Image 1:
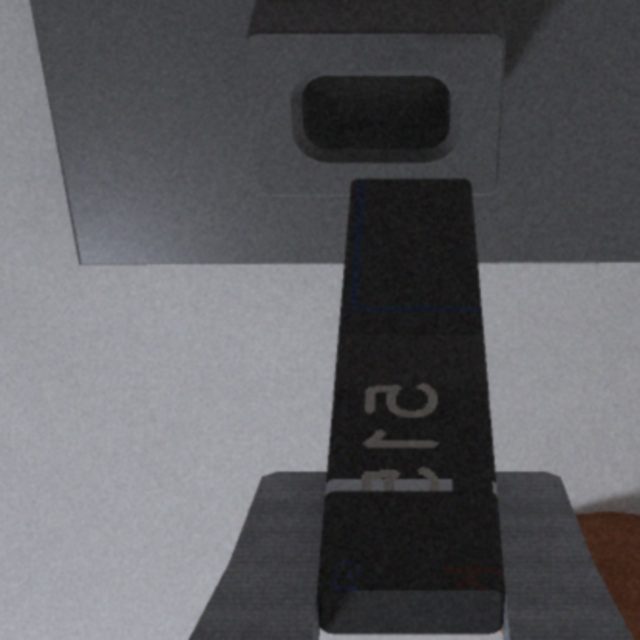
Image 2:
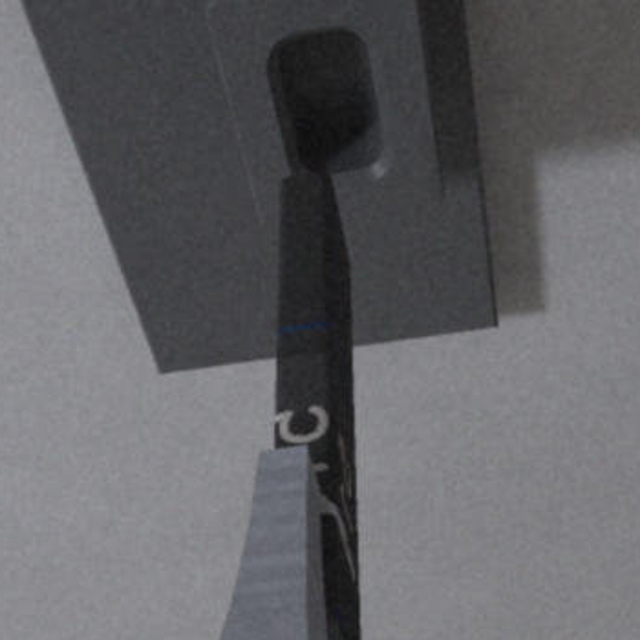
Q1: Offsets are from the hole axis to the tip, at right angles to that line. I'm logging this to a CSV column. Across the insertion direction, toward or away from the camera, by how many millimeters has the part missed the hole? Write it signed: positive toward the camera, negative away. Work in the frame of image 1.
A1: -3.0

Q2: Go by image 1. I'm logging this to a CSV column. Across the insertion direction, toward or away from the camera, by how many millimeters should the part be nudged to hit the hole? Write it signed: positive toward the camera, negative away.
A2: 3.0

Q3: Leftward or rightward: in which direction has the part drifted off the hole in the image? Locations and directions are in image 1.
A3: Rightward

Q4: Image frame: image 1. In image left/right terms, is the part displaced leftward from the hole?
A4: No
